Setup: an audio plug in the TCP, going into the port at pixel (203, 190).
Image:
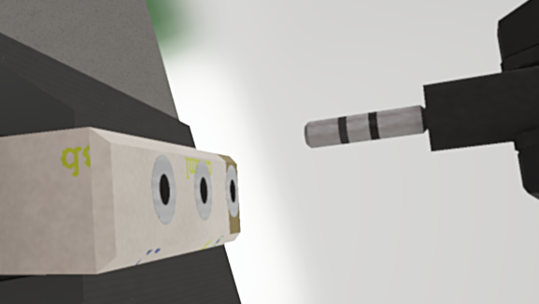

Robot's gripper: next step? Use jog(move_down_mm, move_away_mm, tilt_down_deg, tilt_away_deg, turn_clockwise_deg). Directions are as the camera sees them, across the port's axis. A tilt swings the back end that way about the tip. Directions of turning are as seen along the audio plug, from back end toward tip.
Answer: jog(6.4, 3.0, 3, 1, 0)

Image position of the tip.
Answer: [305, 135]

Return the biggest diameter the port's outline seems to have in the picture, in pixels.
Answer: 27 px

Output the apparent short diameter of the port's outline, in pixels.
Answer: 8 px

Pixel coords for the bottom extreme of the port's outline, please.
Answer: [204, 203]

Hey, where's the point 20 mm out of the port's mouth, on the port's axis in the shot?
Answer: [353, 181]

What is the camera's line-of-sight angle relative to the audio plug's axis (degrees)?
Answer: 81°

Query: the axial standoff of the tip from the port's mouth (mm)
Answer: 15 mm

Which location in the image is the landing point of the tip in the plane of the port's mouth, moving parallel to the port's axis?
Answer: [194, 146]

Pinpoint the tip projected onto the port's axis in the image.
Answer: [312, 183]

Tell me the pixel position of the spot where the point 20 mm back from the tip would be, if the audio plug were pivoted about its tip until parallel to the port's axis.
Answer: [485, 118]
